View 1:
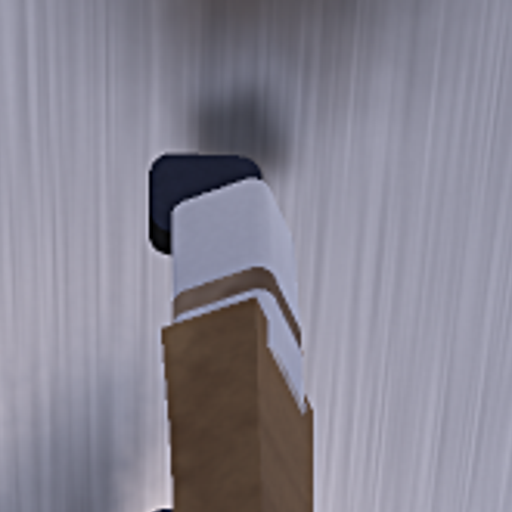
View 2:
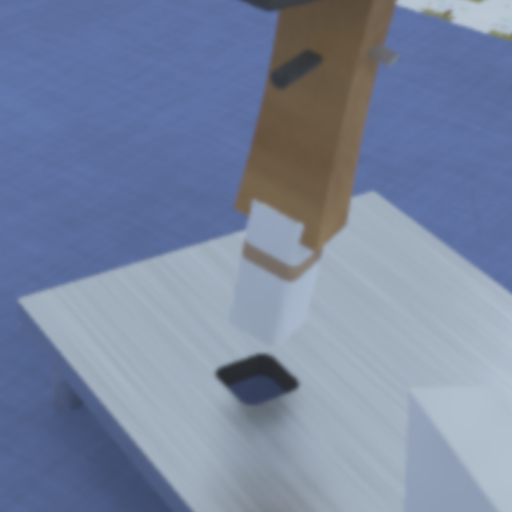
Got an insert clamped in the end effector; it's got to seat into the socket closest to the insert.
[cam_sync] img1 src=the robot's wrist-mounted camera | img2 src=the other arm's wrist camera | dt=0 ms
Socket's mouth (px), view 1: (204, 206)
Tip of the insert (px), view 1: (233, 227)
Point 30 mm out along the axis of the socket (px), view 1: (194, 391)
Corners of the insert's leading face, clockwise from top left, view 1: (169, 206), (261, 173), (296, 248), (207, 278)
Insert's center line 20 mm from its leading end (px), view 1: (239, 381)
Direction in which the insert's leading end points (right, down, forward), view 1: [-0.02, -0.78, 0.62]
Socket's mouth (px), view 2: (257, 378)
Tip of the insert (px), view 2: (266, 320)
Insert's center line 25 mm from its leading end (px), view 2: (298, 179)
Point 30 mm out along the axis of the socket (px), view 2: (268, 199)
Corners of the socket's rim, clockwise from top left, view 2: (209, 370), (267, 349), (305, 386), (246, 409)
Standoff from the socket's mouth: 7.8 mm
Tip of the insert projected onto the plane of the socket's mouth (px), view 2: (263, 364)
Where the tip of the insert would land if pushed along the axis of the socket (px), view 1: (235, 183)

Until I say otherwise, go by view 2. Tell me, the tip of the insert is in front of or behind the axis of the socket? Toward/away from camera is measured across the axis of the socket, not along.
Behind

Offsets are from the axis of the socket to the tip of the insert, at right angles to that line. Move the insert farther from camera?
No

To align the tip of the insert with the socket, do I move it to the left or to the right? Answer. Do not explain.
Left

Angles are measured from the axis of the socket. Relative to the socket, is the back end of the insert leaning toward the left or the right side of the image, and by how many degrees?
Toward the right side, 7 degrees

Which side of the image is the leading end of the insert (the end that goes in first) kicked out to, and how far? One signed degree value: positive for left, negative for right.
7°

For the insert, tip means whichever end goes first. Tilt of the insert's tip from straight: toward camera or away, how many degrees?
Away, 5°

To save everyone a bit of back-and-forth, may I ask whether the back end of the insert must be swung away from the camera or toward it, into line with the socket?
Away

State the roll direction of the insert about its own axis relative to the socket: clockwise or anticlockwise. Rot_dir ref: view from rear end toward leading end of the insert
Anticlockwise

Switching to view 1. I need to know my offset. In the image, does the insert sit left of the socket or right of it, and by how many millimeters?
Right of it, 2.6 mm
